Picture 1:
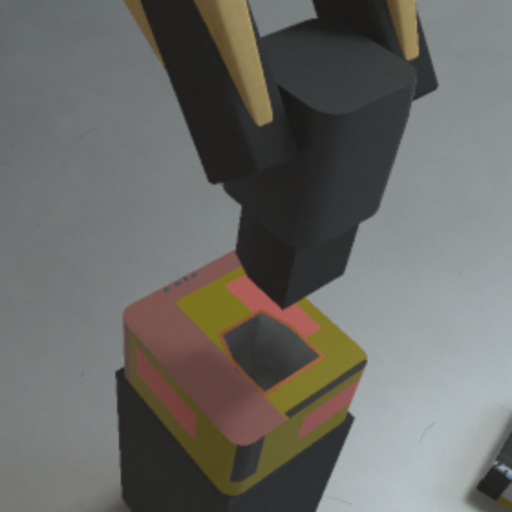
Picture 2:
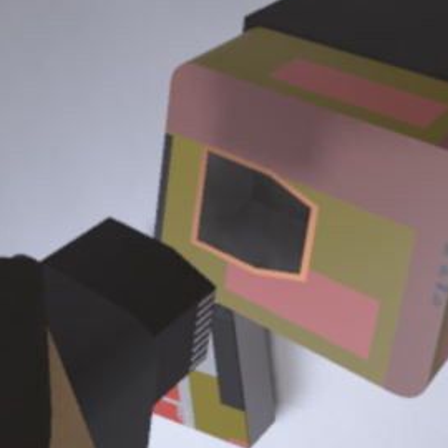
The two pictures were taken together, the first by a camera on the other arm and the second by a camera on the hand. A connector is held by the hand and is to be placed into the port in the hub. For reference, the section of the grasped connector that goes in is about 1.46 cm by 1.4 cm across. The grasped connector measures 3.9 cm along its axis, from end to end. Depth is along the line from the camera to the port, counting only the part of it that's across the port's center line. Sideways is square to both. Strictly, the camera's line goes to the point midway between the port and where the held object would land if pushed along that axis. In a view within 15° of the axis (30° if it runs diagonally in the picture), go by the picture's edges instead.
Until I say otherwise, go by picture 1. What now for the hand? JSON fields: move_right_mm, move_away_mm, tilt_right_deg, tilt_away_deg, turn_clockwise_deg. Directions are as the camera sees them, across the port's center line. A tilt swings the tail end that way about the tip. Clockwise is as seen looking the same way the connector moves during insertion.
{"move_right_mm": 0.0, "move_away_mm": 0.0, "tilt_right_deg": 0, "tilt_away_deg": 0, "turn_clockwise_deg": 0}
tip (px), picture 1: [284, 266]
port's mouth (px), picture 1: [266, 348]
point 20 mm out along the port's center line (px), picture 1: [281, 278]
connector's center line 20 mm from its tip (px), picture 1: [303, 174]
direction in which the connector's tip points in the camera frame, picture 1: [-0.04, 0.65, 0.76]
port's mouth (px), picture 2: [252, 217]
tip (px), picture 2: [157, 291]
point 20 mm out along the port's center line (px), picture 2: [171, 280]
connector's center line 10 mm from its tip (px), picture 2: [107, 330]
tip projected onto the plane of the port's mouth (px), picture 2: [252, 218]
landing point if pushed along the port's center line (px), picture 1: [266, 348]
